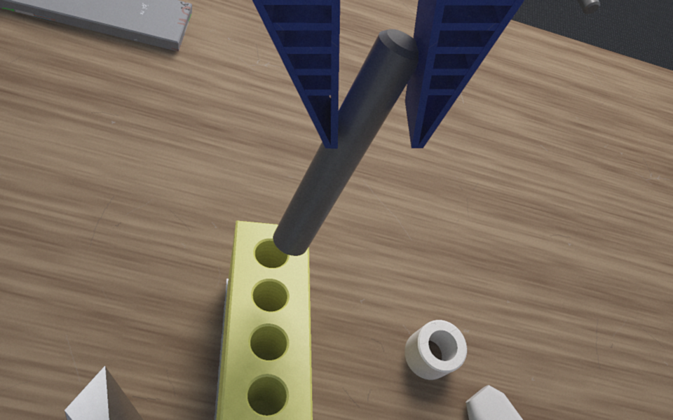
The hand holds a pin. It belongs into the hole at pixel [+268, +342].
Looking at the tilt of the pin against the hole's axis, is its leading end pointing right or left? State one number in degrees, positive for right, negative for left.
-10

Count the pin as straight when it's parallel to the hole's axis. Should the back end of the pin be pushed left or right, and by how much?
Left, 10°

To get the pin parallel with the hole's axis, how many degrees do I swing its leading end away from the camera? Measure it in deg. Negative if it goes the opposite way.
10

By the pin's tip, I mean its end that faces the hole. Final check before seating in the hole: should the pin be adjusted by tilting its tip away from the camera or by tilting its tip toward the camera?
It should be adjusted by tilting its tip 10° away from the camera.

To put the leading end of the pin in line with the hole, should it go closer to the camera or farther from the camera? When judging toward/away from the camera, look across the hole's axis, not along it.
closer

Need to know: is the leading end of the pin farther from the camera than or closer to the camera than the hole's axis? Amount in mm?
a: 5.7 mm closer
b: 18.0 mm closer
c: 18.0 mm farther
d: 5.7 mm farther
c
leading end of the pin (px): (288, 244)
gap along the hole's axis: 27.8 mm
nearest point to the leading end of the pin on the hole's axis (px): (281, 298)
